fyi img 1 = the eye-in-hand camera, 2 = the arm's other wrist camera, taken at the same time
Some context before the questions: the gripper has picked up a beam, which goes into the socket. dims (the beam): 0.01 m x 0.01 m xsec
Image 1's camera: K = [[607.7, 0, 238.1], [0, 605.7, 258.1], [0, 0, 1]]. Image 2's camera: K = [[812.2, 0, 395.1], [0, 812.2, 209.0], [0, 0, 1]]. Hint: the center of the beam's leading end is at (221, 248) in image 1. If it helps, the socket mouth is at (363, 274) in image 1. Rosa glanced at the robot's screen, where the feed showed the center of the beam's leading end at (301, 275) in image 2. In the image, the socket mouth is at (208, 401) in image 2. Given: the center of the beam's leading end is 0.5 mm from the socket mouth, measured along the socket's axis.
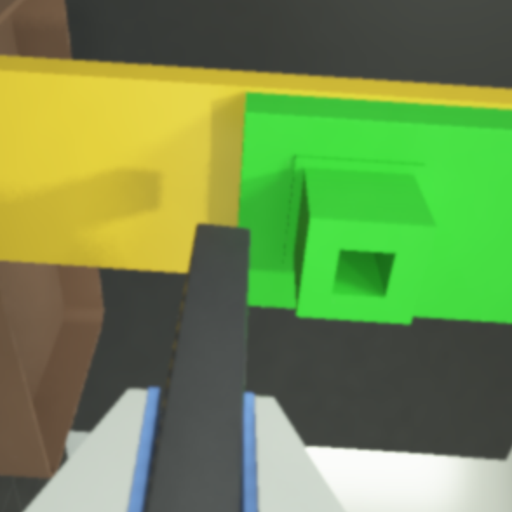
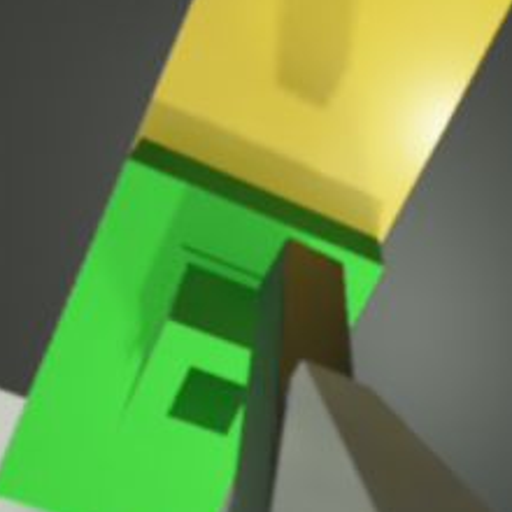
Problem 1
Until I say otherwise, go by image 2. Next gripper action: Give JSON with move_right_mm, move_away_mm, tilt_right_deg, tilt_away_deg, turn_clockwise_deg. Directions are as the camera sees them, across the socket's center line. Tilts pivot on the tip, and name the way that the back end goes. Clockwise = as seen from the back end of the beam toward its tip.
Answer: {"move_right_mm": -11.8, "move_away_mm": 24.6, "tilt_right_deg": 0, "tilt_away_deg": 0, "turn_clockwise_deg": -3}

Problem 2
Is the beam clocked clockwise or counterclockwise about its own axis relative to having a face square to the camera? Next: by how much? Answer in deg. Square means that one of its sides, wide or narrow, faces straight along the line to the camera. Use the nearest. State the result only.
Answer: 27° clockwise
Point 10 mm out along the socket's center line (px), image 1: (370, 307)
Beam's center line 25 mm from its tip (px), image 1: (211, 339)
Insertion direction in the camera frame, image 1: [0.04, -0.56, 0.83]
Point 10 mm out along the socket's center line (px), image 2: (200, 440)
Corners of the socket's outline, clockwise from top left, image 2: (190, 364), (252, 387), (226, 436), (165, 415)
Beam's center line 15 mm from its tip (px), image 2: (300, 325)
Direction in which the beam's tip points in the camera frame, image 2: [-0.10, -0.37, 0.92]
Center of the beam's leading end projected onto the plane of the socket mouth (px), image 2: (301, 274)
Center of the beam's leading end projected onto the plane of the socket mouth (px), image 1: (221, 246)

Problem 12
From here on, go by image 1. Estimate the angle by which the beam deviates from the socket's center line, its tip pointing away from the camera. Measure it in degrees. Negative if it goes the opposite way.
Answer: 0
